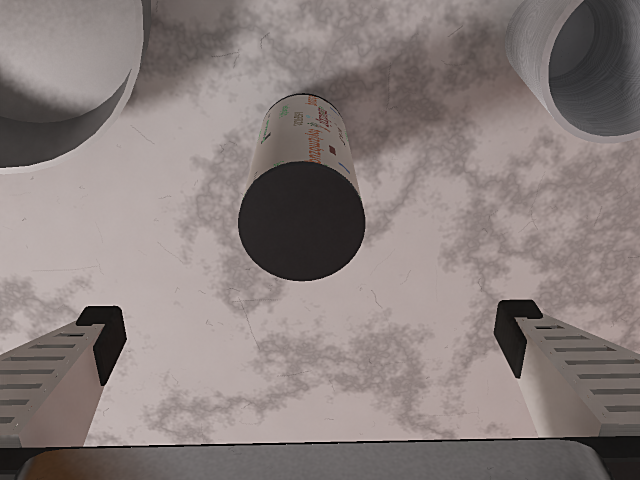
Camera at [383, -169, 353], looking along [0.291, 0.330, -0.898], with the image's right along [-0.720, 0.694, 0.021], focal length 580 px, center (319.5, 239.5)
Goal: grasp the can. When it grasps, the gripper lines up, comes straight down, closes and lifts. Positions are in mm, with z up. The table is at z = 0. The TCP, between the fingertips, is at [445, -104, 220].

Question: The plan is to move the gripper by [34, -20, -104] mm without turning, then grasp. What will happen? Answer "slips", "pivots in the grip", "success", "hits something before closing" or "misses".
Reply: hits something before closing

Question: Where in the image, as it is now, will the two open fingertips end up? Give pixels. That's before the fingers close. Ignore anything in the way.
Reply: [106, 208] and [336, 205]
